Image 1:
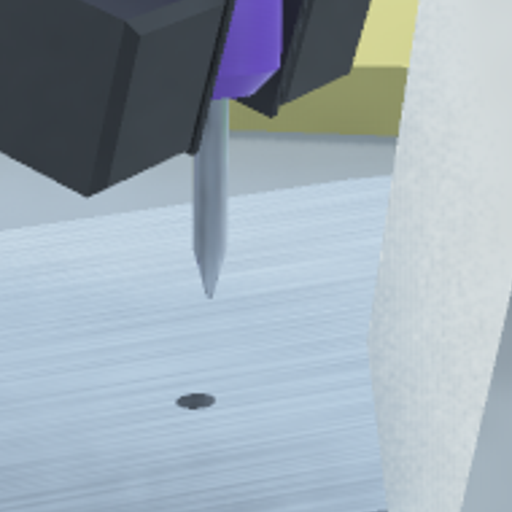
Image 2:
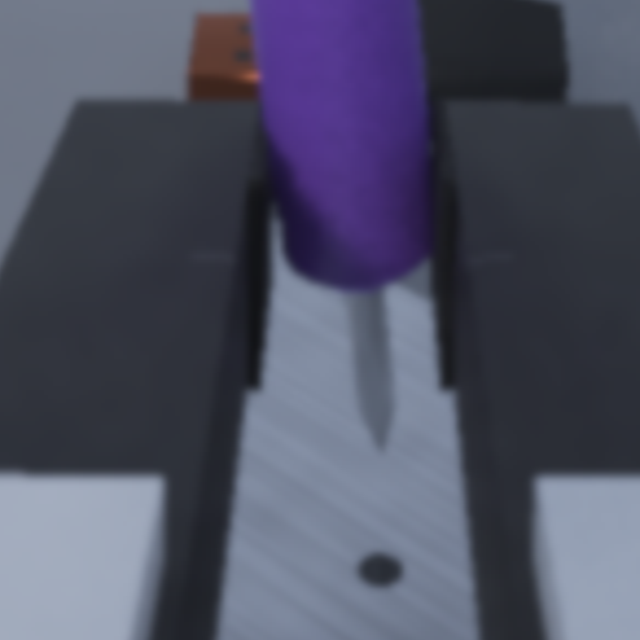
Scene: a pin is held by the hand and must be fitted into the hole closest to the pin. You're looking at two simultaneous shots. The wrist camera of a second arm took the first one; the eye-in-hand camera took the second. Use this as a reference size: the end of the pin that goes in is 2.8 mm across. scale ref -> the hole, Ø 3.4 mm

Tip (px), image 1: (209, 298)
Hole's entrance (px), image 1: (195, 401)
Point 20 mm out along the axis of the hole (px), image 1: (181, 168)
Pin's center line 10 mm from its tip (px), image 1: (210, 176)
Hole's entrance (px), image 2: (380, 570)
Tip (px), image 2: (381, 451)
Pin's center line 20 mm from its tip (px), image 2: (357, 222)
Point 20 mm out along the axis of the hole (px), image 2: (384, 353)
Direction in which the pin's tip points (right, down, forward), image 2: [0.08, 0.89, 0.44]
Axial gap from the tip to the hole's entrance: 9.4 mm
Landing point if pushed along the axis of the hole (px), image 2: (380, 549)
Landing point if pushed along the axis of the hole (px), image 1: (215, 405)
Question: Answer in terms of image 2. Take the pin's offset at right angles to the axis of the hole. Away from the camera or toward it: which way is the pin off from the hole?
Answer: away
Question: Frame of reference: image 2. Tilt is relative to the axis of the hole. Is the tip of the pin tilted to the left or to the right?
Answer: The tip is tilted to the right.
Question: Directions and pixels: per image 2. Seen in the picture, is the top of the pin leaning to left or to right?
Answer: left
